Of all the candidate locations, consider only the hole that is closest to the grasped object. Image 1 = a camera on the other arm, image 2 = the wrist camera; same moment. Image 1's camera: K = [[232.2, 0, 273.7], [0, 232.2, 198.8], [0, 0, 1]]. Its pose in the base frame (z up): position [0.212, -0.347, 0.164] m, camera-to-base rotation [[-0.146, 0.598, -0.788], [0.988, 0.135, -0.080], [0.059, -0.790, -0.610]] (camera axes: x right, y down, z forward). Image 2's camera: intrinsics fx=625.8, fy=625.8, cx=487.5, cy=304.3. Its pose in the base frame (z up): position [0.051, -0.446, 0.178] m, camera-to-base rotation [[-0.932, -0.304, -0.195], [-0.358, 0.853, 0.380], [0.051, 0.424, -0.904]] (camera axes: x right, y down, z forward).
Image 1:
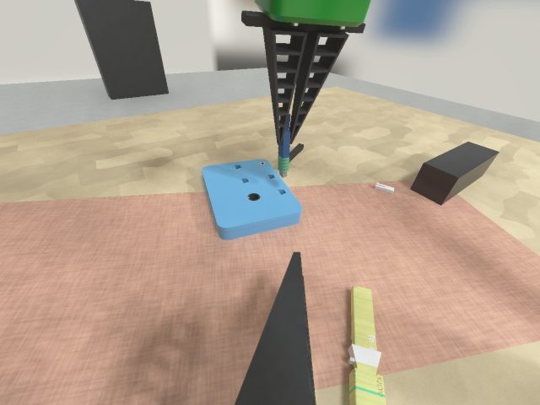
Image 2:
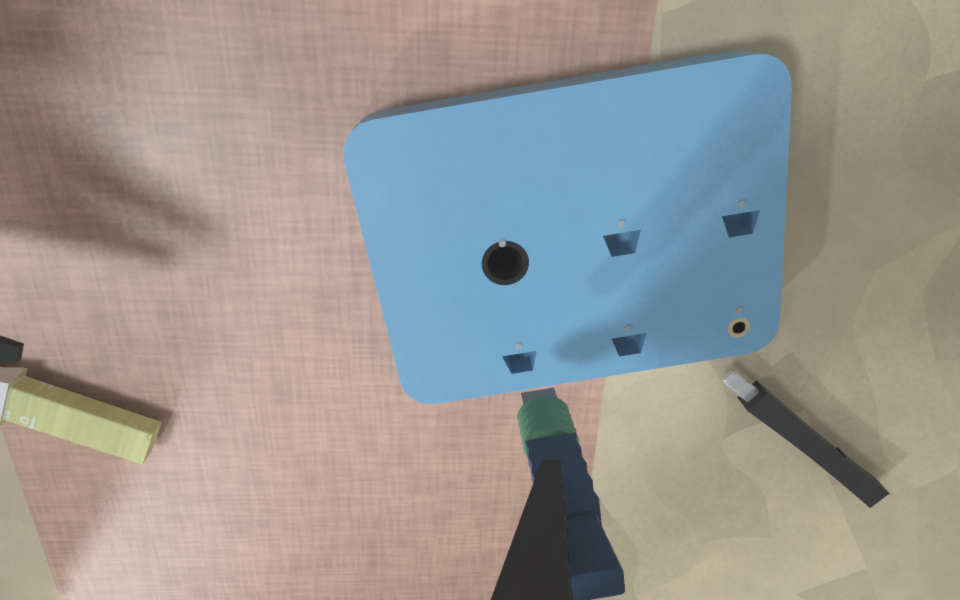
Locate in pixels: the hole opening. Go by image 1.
(282, 191)

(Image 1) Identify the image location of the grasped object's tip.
(283, 175)

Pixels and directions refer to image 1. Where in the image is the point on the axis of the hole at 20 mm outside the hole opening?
(283, 176)

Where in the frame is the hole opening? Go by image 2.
(520, 362)

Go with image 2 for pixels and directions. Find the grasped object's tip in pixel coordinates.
(538, 398)

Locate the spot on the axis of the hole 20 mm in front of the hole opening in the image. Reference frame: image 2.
(527, 399)

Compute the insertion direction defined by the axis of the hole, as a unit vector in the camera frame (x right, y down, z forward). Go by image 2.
[-0.05, -0.42, 0.90]

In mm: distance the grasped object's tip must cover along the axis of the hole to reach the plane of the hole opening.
19 mm

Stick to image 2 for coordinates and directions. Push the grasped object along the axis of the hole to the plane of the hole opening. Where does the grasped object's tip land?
(530, 363)

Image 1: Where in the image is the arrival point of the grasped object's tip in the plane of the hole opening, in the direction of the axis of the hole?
(281, 190)

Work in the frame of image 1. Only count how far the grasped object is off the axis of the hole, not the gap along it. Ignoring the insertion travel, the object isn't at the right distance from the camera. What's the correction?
Bring it closer to the camera.

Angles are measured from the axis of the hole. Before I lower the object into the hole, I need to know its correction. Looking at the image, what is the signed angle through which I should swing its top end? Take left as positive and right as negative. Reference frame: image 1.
-3°

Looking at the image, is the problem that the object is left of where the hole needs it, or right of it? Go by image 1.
It's left of it.
